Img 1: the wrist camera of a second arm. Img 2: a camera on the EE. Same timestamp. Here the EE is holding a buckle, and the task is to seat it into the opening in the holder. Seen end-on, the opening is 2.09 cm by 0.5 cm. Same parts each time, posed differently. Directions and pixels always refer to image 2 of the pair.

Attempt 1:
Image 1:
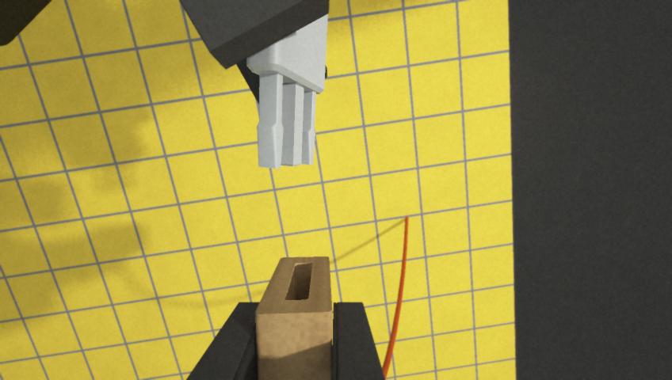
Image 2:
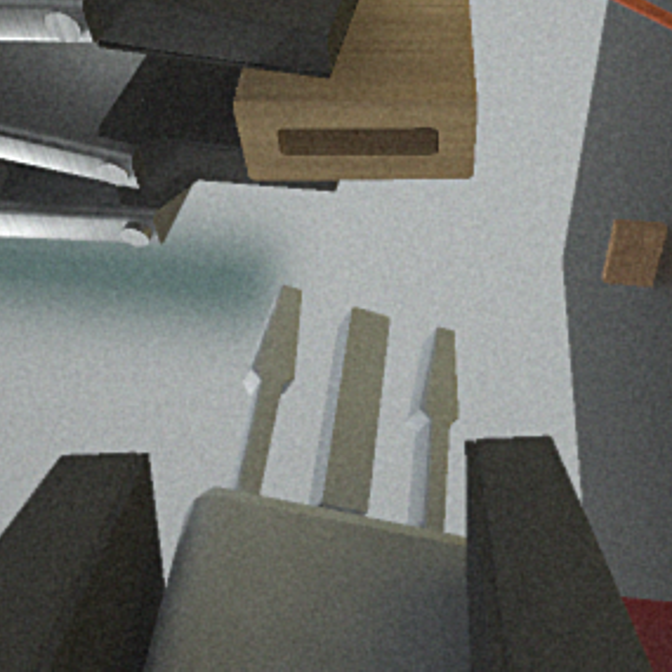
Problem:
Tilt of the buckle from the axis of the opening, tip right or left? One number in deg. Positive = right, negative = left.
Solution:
4
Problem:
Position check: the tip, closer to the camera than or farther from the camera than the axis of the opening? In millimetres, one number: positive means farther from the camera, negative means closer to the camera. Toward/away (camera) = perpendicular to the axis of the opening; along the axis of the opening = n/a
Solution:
-2.7
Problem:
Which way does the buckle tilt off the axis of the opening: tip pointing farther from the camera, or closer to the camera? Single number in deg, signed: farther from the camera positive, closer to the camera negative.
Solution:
-4
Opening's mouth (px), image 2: (358, 142)
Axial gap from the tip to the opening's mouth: 27.8 mm

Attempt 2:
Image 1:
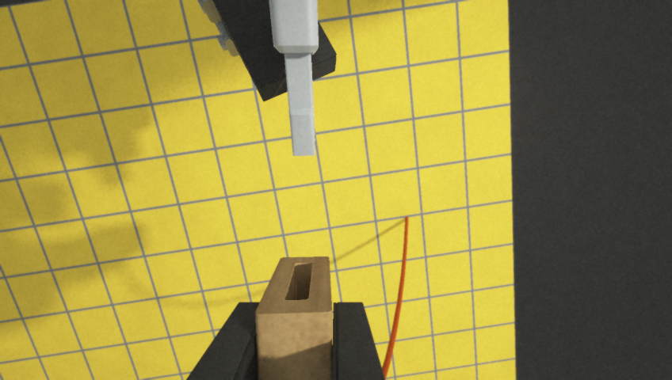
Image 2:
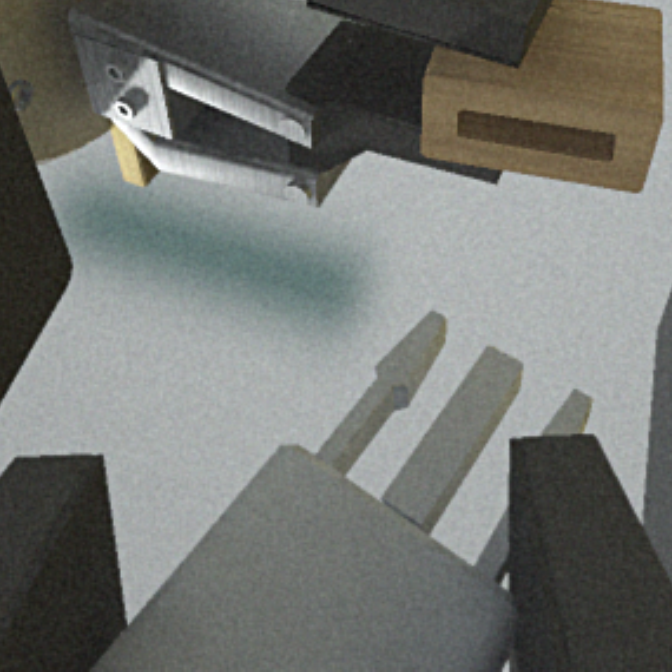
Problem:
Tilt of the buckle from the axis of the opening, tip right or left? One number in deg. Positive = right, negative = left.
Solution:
21
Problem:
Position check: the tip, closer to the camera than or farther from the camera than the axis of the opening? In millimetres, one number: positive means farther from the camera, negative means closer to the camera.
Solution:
1.7
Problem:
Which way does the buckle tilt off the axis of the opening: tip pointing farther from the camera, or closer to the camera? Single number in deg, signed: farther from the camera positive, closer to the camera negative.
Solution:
1
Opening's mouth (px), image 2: (535, 135)
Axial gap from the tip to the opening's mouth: 33.0 mm

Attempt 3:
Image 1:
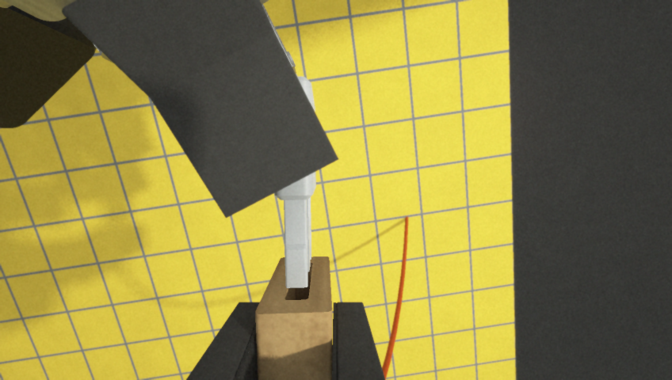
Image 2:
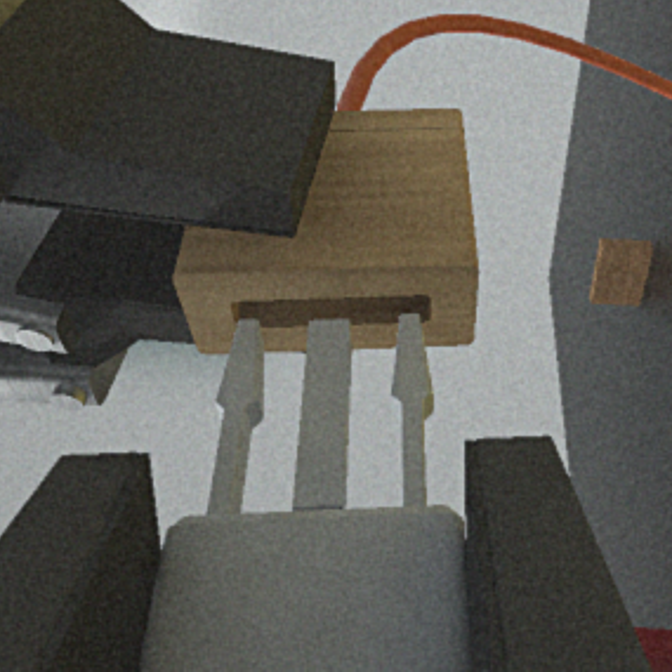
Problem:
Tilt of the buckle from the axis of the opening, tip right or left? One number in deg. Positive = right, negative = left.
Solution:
0
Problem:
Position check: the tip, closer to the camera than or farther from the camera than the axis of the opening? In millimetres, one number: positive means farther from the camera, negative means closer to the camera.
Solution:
0.0
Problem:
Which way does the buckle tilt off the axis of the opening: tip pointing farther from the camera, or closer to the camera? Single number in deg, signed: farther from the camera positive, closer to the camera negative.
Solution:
0
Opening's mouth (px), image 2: (332, 312)
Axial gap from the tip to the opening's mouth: 2.0 mm

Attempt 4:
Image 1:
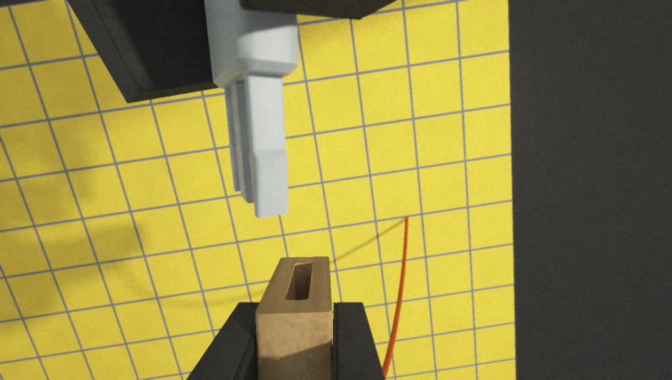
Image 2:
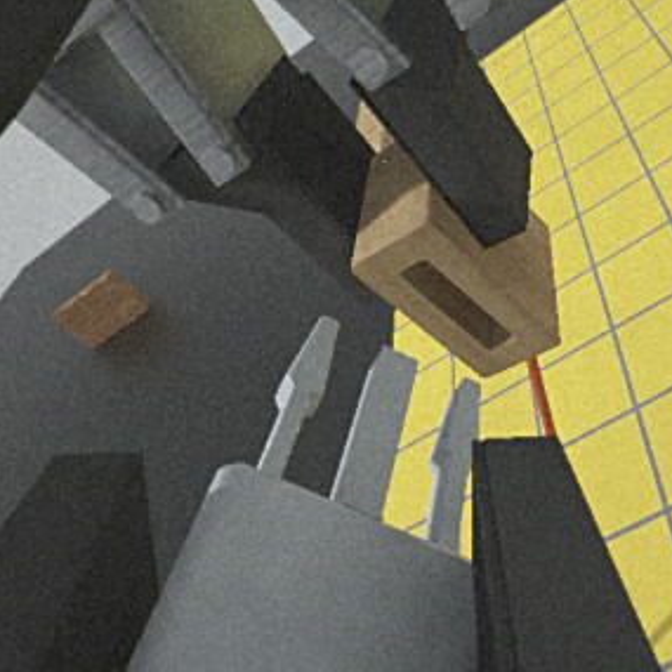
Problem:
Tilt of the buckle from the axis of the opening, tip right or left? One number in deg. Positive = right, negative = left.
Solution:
7
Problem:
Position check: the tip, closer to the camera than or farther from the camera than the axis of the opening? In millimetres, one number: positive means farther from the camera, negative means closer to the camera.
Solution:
-16.3
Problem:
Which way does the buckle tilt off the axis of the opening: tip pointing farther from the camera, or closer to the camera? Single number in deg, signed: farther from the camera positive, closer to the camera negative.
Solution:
7
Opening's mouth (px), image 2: (459, 307)
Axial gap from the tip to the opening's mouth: 21.9 mm

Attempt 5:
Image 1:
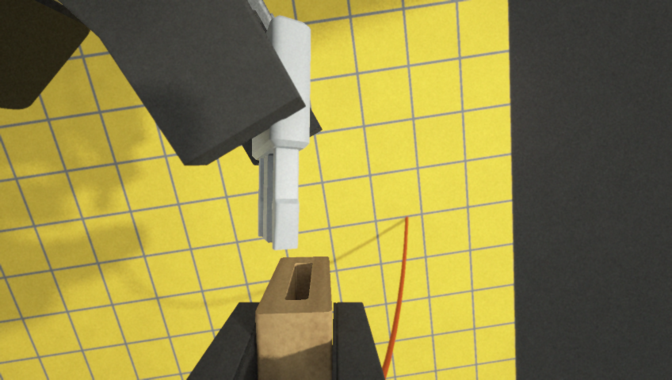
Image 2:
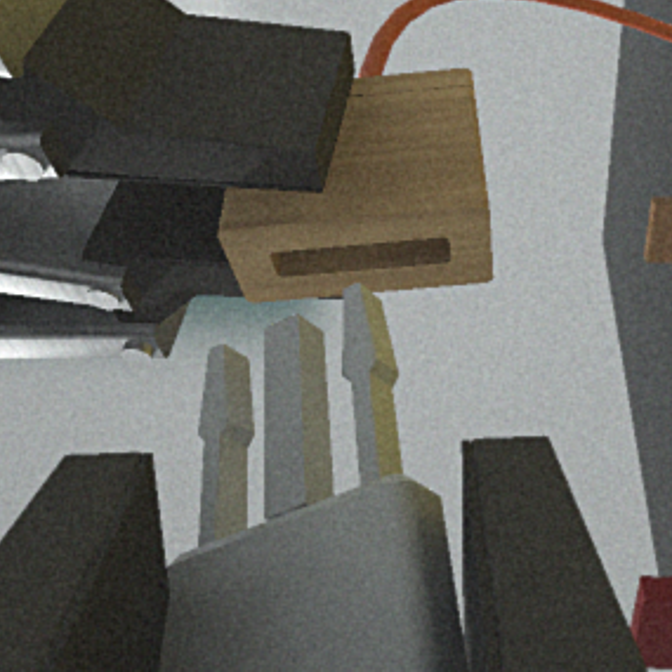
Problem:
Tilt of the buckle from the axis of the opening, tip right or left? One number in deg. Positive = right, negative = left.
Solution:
-6
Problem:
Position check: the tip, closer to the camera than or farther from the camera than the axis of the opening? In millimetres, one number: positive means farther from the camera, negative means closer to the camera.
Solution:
-3.5
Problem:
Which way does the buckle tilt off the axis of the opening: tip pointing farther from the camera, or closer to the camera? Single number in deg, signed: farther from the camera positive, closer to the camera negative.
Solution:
0
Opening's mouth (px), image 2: (361, 257)
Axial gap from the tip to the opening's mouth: 11.3 mm
